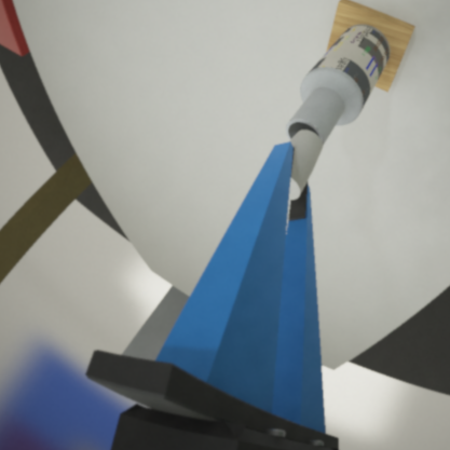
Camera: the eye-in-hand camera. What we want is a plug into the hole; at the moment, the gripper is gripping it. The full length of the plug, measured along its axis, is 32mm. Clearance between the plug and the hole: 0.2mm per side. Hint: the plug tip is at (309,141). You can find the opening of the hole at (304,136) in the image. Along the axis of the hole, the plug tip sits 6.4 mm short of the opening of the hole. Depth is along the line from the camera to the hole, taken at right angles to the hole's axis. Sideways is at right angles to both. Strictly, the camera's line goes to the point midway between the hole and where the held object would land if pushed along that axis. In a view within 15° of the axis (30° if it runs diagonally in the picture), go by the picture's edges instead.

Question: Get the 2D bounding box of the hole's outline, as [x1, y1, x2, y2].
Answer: [288, 122, 320, 150]

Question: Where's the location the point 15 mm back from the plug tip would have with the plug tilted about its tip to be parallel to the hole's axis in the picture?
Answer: (296,161)

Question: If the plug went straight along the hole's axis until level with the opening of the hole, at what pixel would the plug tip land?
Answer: (314,134)

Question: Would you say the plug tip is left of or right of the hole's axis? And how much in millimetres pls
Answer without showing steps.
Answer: right, 4 mm

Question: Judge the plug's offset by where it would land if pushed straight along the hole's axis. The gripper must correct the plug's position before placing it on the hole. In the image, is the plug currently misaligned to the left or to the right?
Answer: To the right

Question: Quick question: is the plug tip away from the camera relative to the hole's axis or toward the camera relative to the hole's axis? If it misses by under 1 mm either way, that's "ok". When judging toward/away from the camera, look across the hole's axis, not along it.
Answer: toward

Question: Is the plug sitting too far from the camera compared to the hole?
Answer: No

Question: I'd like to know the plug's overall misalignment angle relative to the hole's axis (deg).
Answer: 0 deg
